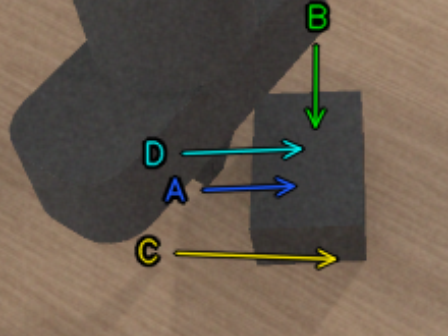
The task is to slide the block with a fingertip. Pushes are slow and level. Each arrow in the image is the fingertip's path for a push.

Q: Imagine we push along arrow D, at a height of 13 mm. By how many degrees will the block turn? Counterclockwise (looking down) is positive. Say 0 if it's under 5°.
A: -32
